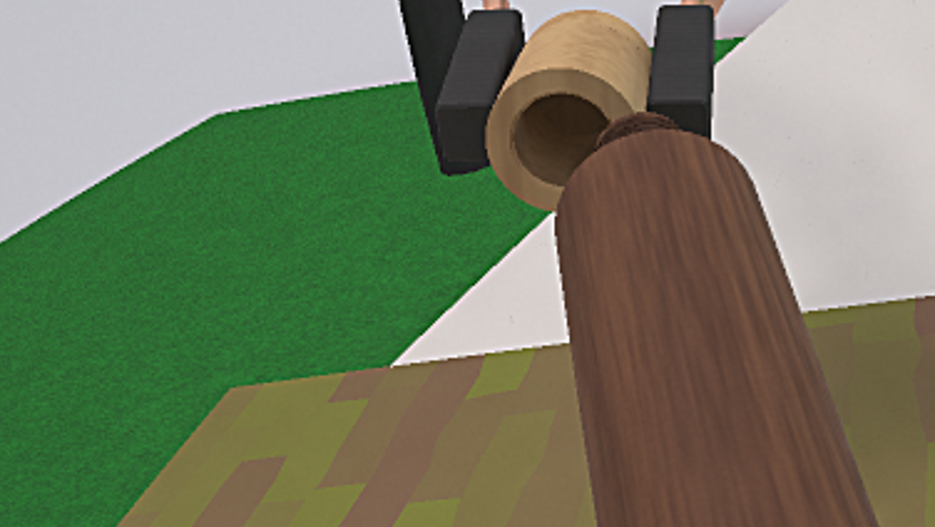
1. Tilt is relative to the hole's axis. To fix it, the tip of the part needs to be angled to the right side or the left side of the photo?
It needs to be angled to the right side.

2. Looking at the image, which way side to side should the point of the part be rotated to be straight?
Right

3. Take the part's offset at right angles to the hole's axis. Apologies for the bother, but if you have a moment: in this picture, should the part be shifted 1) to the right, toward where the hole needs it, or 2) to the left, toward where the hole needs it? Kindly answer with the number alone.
2
